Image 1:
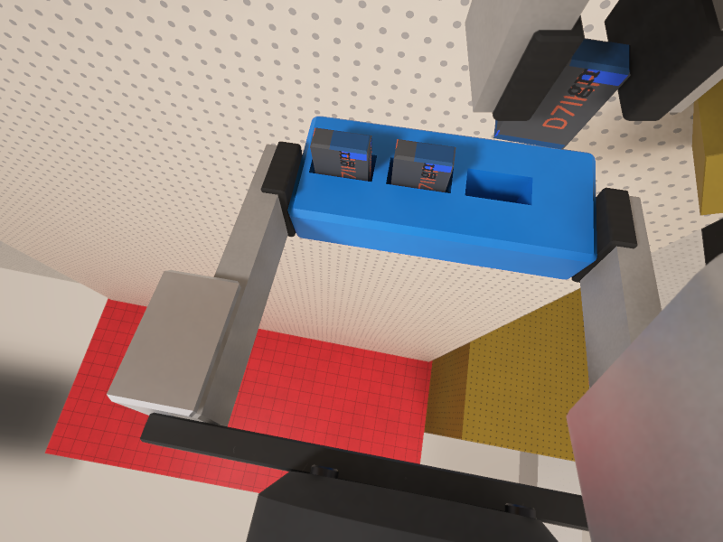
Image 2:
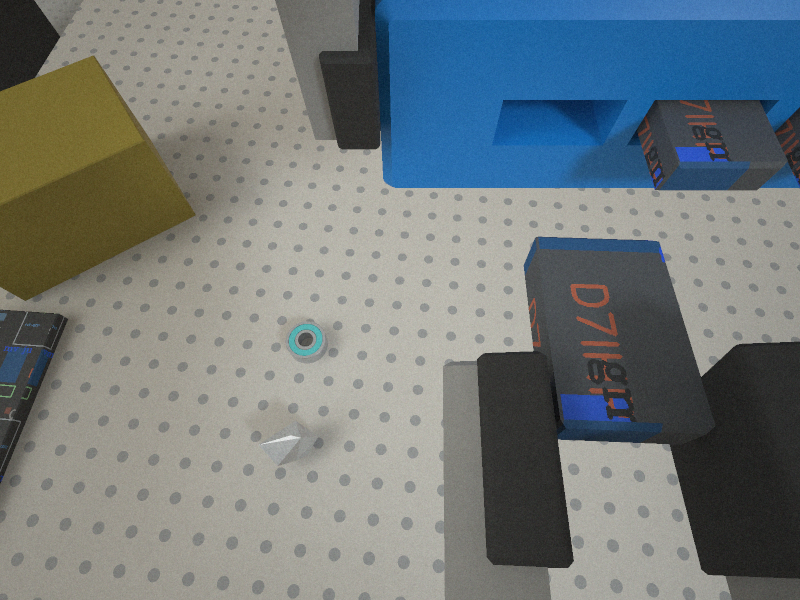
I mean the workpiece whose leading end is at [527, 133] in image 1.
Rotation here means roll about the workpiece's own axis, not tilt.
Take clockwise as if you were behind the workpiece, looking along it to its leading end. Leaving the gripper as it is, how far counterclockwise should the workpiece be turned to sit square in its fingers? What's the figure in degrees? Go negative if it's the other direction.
11
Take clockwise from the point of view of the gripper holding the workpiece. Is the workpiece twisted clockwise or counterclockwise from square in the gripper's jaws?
Clockwise
